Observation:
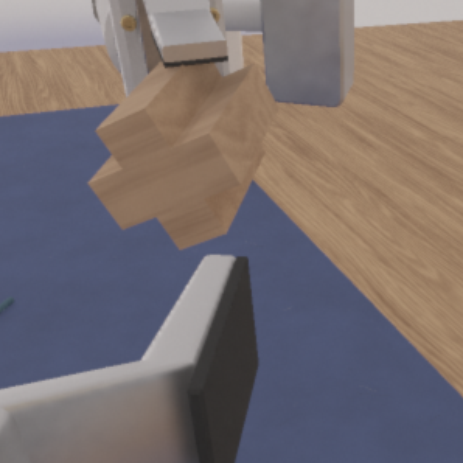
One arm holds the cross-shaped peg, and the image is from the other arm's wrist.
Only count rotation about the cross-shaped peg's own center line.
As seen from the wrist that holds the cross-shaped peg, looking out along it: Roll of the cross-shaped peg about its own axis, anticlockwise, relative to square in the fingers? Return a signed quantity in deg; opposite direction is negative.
-26

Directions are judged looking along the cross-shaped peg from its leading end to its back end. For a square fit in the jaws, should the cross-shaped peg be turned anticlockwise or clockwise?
clockwise
